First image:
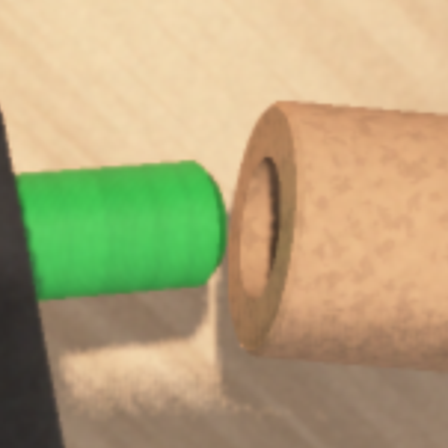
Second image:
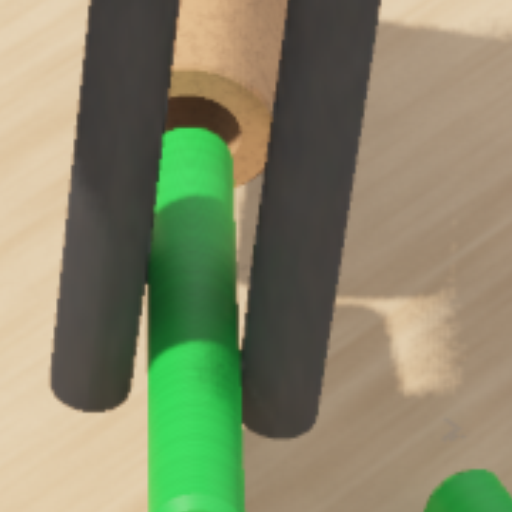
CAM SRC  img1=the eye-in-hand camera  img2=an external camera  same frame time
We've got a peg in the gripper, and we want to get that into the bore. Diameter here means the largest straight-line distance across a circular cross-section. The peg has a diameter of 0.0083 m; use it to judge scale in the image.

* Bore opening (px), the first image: (259, 228)
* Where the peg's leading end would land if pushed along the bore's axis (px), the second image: (192, 135)
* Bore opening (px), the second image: (192, 131)

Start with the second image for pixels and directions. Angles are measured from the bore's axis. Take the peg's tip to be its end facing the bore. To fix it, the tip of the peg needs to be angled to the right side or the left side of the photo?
It needs to be angled to the right side.

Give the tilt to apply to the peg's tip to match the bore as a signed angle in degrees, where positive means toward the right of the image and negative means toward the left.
+5°
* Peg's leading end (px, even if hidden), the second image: (189, 159)
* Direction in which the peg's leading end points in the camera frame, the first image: [0.98, -0.09, 0.19]
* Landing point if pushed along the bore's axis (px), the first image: (258, 226)
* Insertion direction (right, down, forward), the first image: [1.00, 0.08, 0.05]
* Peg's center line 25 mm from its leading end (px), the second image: (192, 304)

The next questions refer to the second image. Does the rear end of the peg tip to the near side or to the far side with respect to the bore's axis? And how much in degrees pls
Near side, 12 degrees

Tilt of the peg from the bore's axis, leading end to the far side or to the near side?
Far side
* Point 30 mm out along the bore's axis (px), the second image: (162, 355)
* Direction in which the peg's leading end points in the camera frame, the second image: [0.06, -0.43, 0.90]
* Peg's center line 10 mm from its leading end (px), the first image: (61, 234)
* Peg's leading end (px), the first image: (208, 222)

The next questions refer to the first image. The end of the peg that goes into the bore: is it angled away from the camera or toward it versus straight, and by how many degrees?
Away from the camera, 9°

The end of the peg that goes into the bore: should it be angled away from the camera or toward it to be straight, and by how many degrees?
Toward the camera, 9°
